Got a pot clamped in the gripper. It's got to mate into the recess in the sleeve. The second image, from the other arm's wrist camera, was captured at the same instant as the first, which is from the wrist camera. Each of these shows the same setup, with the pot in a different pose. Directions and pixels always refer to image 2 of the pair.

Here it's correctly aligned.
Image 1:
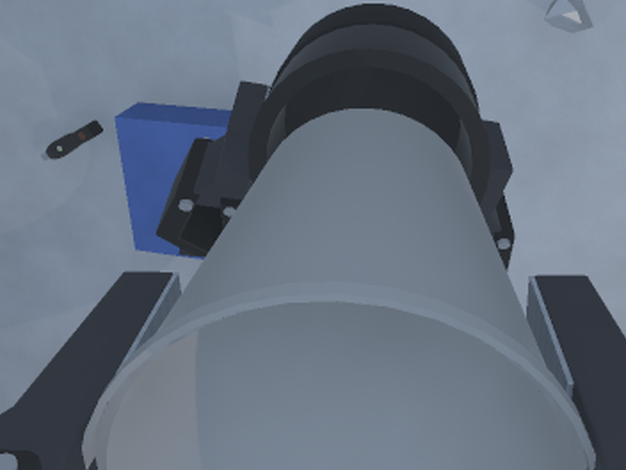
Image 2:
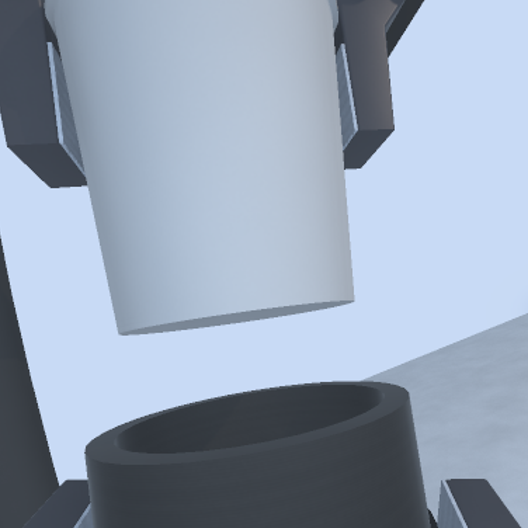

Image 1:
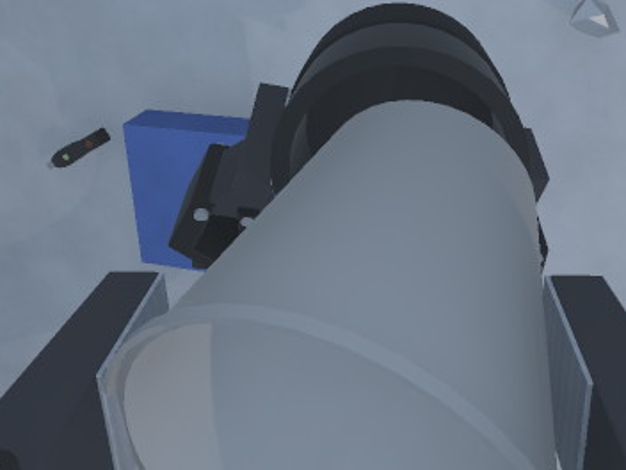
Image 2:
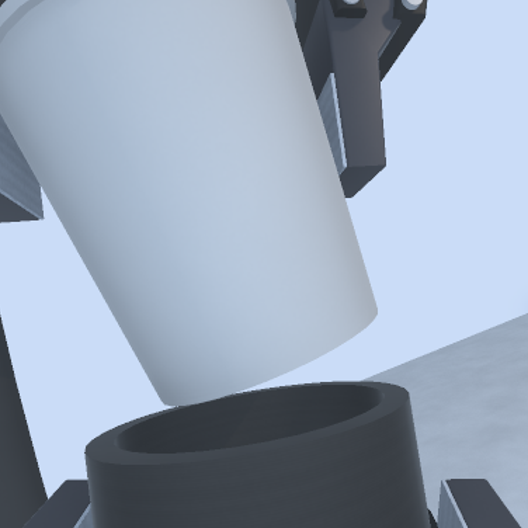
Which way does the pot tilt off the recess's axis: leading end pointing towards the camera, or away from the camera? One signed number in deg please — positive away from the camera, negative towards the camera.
8
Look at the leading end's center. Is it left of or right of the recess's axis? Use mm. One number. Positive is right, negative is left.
6
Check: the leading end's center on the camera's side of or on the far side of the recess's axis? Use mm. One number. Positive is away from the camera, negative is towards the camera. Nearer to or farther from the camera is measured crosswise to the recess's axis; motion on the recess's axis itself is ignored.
1
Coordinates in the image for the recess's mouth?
(254, 410)
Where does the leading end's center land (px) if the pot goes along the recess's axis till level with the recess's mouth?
(278, 405)
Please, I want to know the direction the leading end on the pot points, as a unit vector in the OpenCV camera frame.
[0.37, 0.92, 0.12]
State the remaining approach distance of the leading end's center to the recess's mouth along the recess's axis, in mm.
14 mm
